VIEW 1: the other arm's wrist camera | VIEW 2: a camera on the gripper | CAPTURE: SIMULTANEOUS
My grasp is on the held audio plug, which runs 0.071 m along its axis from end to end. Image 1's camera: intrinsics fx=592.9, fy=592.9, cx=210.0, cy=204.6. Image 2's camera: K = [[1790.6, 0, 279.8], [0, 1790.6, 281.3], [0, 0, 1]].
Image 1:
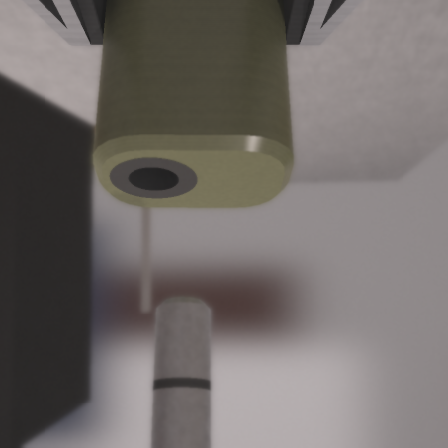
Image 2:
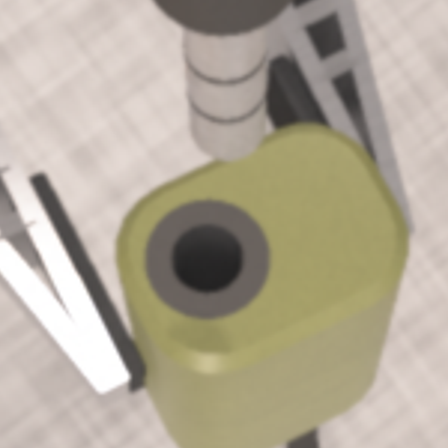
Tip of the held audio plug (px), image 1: (183, 301)
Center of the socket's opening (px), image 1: (153, 179)
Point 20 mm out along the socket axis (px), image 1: (147, 327)
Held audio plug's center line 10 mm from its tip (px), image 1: (181, 391)
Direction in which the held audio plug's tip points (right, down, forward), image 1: [0.00, -0.91, 0.42]
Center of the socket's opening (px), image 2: (207, 258)
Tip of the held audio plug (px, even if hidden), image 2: (227, 129)
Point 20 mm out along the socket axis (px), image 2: (202, 183)
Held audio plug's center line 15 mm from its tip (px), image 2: (225, 55)
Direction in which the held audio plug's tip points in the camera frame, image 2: [-0.02, 0.30, 0.95]
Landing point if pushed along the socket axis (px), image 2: (230, 202)
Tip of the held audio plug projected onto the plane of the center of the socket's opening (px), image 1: (185, 164)
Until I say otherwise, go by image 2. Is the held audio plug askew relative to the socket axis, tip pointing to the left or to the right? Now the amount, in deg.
0°
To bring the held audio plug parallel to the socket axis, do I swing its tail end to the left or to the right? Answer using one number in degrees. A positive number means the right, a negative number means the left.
0
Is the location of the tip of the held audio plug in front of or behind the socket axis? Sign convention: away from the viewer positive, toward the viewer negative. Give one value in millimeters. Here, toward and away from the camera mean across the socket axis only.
5
